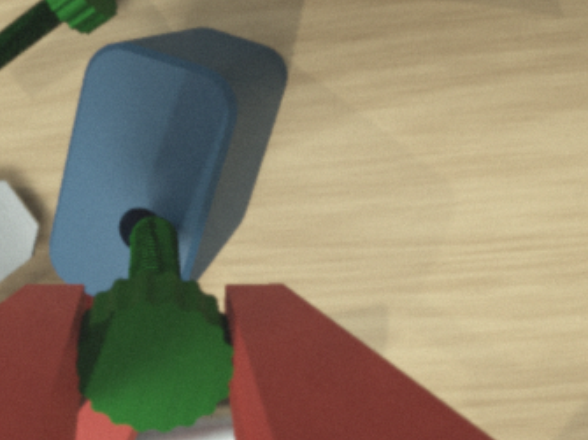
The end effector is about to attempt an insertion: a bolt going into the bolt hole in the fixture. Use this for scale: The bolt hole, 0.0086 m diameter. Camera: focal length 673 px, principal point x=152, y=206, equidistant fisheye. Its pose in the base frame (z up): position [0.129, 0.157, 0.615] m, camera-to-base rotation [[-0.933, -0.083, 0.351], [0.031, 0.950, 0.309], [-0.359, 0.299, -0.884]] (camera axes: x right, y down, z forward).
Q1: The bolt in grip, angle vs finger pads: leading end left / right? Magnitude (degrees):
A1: 0°
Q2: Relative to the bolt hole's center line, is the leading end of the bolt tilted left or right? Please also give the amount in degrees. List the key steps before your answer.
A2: Leading end at x=154, y=236
30 mm back along its center line: x=154, y=333
If it were straight, that would be at x=72, y=314
The difference has a component of 77.0 px right
At about 7.21 px/mm, that's 77.0 / 7.21 = 10.7 mm
Its rear end leans asin(10.7 / 30) = 21° that way, so its leading end points left
Answer: 21° left
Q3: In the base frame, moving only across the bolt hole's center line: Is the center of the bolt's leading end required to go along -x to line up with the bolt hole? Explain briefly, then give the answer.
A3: Move right ≈ -3.3 mm, along [-1.00, 0.03, 0.00]
Move toward the bottom of the picture ≈ 0.2 mm, along [0.03, 1.00, 0.00]
x: -3.3 × -1.0 + 0.2 × 0.03 = 3.3 mm
Answer: no
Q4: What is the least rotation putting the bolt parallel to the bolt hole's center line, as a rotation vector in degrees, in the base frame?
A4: [4, 21, 0]
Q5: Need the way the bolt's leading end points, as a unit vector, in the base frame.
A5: [0.35, -0.07, -0.93]
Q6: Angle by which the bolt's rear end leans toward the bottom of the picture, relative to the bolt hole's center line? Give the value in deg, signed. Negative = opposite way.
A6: 3
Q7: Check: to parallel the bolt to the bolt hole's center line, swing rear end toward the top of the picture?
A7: yes
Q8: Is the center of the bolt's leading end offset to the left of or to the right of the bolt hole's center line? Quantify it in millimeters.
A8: 3.3 mm right
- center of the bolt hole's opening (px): x=141, y=231
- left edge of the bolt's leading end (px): x=131, y=237
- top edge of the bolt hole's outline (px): x=141, y=207
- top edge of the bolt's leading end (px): x=154, y=215
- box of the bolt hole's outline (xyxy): [118, 207, 164, 254]
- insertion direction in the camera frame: [0.36, -0.30, 0.88]
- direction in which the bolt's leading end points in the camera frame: [0.00, -0.37, 0.93]
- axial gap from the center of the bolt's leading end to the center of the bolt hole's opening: 2.3 mm
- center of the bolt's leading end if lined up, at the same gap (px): x=136, y=235
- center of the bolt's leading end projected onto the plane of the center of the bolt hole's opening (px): x=159, y=232
